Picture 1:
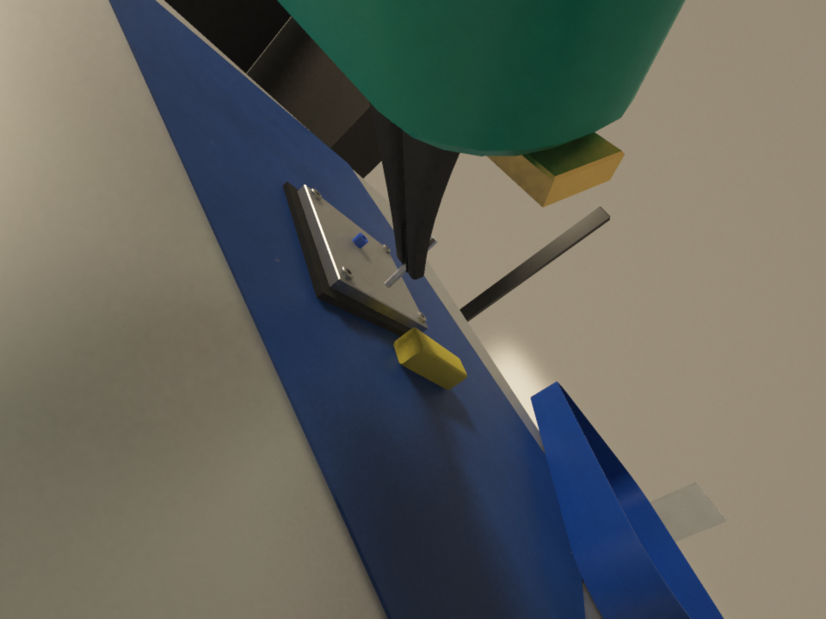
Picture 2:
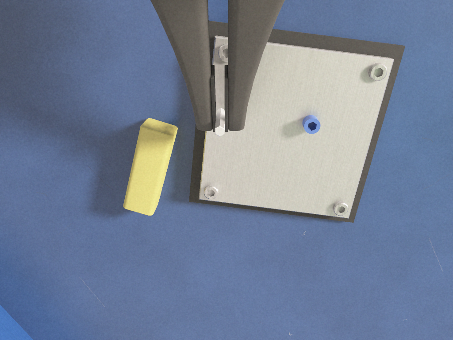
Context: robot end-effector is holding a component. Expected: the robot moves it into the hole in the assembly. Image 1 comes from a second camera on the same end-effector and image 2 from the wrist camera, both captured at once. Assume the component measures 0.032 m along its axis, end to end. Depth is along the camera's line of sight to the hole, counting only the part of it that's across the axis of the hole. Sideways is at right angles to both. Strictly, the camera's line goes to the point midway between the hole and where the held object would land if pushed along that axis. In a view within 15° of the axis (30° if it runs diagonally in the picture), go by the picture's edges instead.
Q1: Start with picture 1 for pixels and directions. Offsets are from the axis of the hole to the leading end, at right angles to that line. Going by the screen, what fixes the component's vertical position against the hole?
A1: Bring it higher
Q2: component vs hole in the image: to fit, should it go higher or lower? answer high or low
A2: high
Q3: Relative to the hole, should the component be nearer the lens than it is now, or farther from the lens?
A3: Farther
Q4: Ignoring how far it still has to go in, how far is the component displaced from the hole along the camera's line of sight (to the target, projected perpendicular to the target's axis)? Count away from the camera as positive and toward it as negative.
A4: -28.3 mm
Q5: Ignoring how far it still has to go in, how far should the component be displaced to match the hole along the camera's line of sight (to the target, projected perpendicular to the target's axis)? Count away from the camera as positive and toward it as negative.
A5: +28.3 mm
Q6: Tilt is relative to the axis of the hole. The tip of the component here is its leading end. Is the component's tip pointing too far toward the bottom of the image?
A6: Yes
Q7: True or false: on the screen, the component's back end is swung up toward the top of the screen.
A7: True
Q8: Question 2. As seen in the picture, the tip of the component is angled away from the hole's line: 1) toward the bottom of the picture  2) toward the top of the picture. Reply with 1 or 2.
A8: 1
